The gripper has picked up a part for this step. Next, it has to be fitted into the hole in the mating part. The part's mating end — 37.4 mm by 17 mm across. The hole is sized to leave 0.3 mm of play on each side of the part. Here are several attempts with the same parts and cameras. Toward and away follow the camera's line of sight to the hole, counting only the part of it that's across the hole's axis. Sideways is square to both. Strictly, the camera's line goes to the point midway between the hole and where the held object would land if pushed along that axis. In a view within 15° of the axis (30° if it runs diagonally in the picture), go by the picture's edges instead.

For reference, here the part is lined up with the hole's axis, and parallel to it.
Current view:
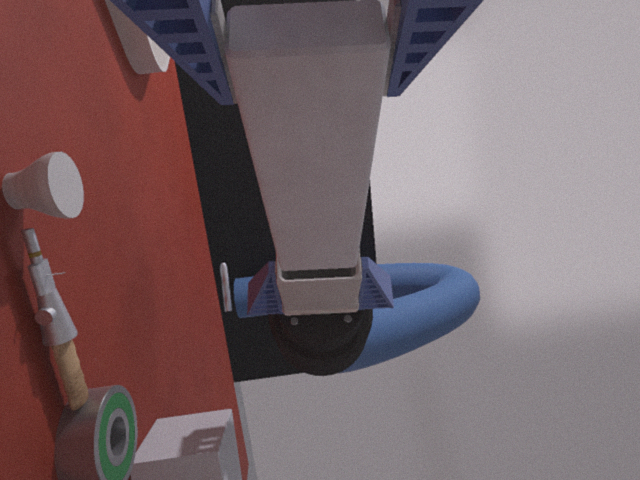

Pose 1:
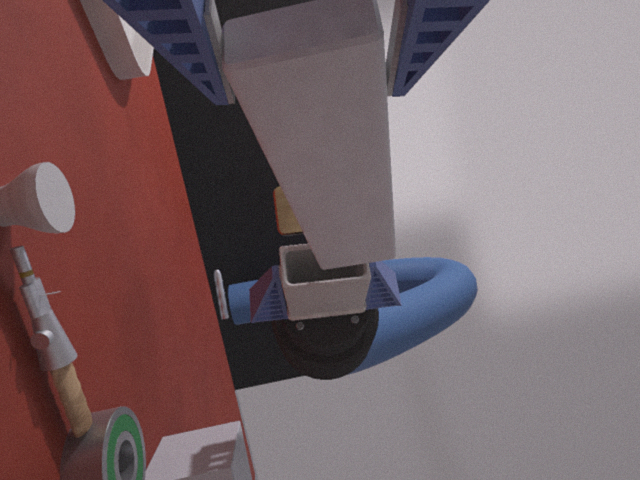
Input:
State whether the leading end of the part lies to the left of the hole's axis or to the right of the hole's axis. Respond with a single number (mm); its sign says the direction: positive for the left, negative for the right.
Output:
-15.2
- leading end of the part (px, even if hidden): [356, 249]
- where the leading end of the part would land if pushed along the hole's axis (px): [355, 251]

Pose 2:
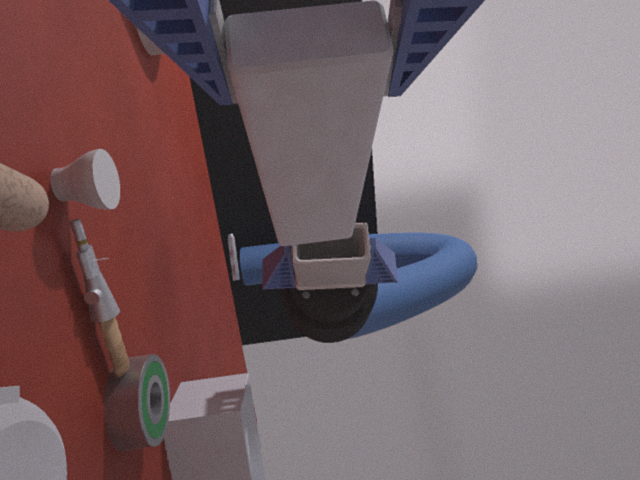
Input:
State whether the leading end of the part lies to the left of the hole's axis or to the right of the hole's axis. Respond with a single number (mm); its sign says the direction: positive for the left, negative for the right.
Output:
8.7
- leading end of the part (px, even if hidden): [314, 226]
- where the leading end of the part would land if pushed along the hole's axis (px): [315, 244]

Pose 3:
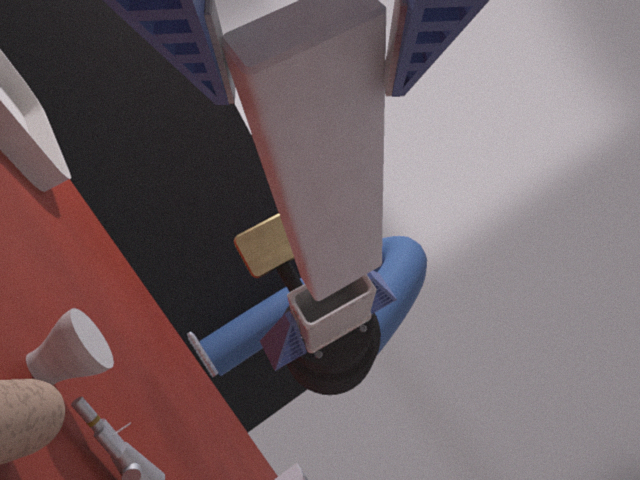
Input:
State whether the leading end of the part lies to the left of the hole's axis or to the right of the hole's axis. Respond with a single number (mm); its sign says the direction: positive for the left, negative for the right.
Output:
-4.5
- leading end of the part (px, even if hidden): [341, 270]
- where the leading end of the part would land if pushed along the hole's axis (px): [340, 288]

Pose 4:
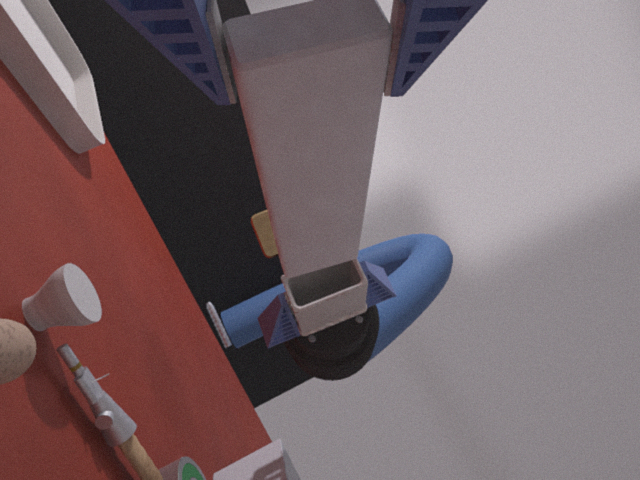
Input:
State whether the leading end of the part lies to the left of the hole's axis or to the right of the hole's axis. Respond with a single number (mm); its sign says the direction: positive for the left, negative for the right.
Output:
1.2
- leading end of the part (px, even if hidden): [317, 254]
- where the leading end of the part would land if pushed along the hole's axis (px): [320, 272]

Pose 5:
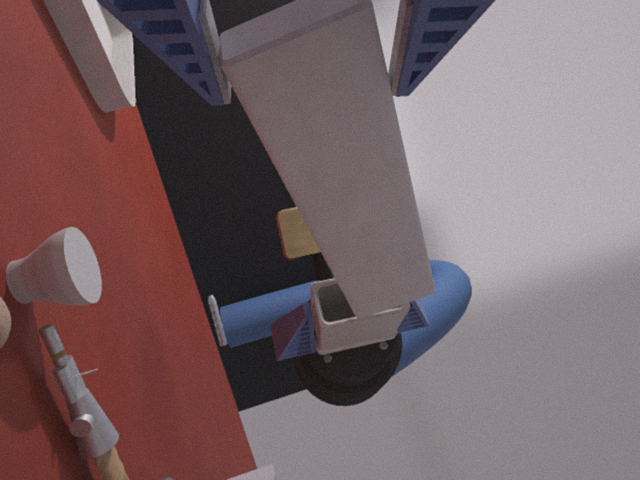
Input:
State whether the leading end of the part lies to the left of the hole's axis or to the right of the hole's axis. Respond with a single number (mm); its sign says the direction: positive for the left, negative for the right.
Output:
-12.9
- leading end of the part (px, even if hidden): [391, 292]
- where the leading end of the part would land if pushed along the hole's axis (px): [389, 296]

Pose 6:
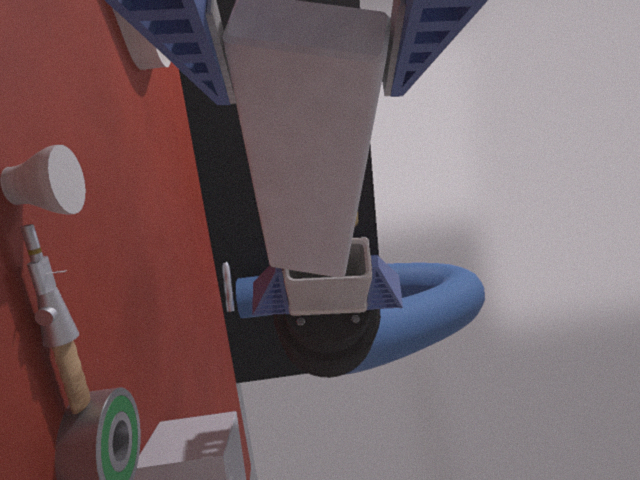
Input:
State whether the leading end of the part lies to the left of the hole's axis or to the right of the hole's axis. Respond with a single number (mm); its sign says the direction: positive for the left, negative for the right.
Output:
8.6
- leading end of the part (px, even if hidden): [309, 257]
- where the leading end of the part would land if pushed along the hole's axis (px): [309, 259]

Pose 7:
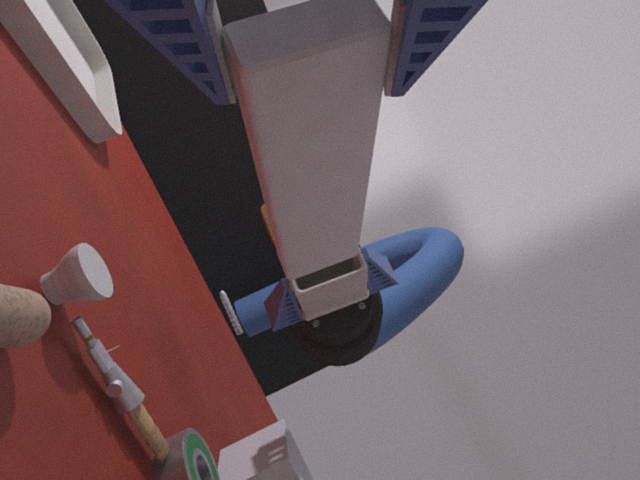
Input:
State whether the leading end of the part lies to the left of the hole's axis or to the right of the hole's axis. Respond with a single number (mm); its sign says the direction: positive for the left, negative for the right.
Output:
2.6
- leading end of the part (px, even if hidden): [317, 254]
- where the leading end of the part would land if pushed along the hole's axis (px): [323, 276]
